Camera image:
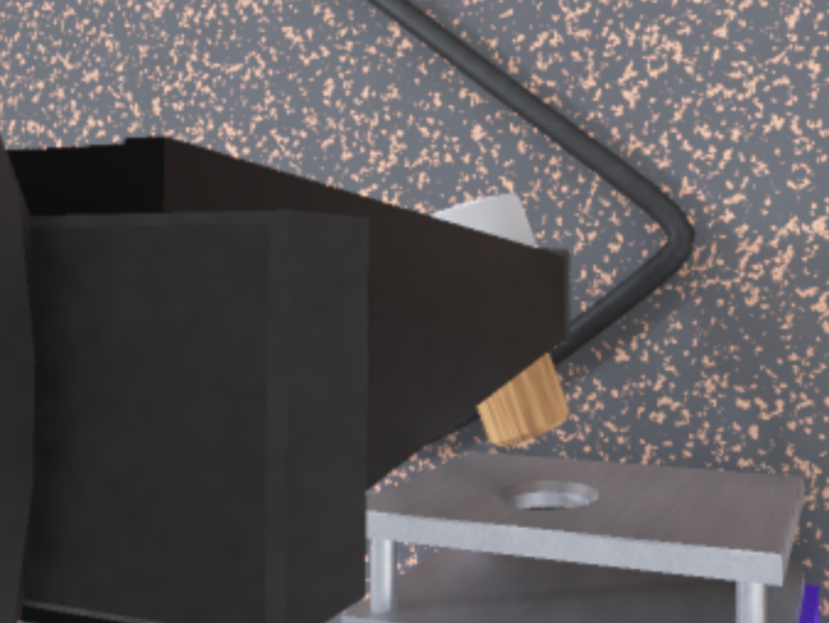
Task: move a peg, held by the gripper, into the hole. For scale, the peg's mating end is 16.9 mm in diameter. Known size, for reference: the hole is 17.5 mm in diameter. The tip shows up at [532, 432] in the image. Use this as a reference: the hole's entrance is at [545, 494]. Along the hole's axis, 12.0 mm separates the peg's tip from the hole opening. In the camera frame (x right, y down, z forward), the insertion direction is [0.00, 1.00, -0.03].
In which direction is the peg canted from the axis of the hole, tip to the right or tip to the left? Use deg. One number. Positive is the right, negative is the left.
+20
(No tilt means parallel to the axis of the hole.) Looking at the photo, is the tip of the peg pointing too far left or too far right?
It's pointing too far right.
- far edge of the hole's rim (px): [545, 483]
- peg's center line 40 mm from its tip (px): [464, 245]
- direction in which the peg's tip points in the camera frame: [0.35, 0.94, -0.04]
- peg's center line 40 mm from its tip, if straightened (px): [533, 233]
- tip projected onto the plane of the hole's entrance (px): [532, 493]
